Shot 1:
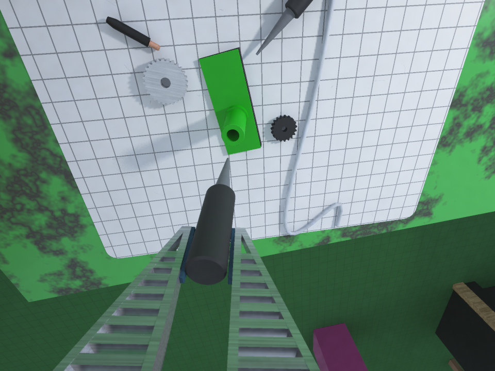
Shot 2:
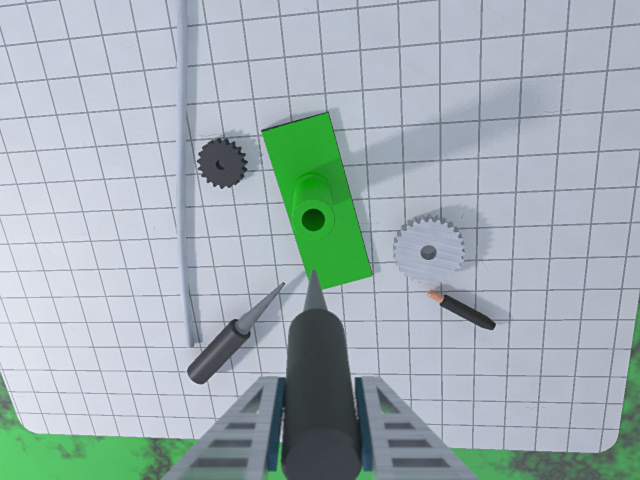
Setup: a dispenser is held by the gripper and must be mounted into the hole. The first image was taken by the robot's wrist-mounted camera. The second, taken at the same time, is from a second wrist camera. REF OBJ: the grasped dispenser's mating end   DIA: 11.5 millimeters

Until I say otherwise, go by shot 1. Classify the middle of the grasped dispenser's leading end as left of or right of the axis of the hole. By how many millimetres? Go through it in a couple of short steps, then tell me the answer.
Leading end at (228, 159), hole at (232, 135)
Gap along the axis ≈ 60.9 mm
Pushed straight in, it lands at (233, 131)
Its miss has a component of 0.0 px right
Scale that way ≈ 1.03 px/mm
Offset = 0.0 / 1.03 = 0.0 mm
So: 0.0 mm
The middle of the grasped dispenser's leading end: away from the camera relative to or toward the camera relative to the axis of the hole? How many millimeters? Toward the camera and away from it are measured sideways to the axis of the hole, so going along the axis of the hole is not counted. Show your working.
Shot 1: leading end at (228, 159), hole at (232, 135)
Shot 2: leading end at (313, 272), hole at (313, 220)
Let g be the gap along the axis, d the offset away from shot 1's camera, and s the offset to the right in shot 1
s ≈ 0.0 mm
In shot 1 it looks 18.4 mm out along the axis: 0.37 g + 0.93 d = 18.4
In shot 2 it looks 22.0 mm out along the axis: 0.29 g - 0.93 d - 0.22 s = 22.0
Solving: g = 61.2 mm, d = -4.6 mm
So: Toward, 4.6 mm
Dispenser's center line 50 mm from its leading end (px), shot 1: (220, 194)
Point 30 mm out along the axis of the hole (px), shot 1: (230, 148)
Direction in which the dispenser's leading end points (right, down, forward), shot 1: [0.03, -0.54, 0.84]
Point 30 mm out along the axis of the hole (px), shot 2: (314, 238)
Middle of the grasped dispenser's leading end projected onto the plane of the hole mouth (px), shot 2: (311, 227)
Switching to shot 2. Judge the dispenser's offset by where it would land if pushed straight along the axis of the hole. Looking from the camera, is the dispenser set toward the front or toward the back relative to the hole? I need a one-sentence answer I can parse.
It is set toward the back.
